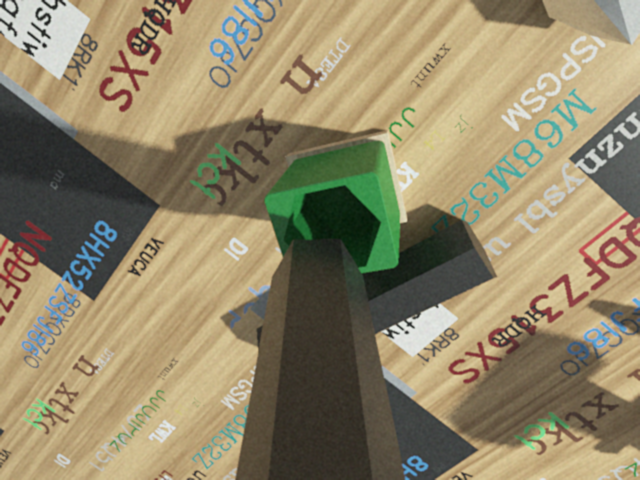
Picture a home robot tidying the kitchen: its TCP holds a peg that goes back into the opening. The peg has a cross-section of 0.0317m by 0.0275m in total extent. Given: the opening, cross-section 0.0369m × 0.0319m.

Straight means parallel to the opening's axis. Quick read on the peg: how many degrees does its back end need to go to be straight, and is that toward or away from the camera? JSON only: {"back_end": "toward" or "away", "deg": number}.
{"back_end": "away", "deg": 5.9}
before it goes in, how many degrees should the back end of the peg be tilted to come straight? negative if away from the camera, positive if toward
-5.9°
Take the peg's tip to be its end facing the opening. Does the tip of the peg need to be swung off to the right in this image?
Yes.
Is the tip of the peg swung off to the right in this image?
No.
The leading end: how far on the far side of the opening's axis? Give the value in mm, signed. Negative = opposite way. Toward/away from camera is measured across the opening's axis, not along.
12.6
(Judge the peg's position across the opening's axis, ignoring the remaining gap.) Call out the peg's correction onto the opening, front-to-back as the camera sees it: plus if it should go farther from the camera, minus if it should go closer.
-12.6 mm
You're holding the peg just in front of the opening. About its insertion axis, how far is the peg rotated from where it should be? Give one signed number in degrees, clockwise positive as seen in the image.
+14.6°
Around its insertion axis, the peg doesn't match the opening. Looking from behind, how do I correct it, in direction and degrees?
Counter-clockwise by 14.6°
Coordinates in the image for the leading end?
(317, 275)
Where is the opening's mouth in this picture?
(331, 231)
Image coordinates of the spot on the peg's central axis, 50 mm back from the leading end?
(318, 361)
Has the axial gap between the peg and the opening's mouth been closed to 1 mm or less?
No
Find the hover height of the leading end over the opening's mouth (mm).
11.2 mm
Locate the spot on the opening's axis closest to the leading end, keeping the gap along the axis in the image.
(326, 244)
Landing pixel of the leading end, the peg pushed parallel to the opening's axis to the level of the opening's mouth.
(322, 261)
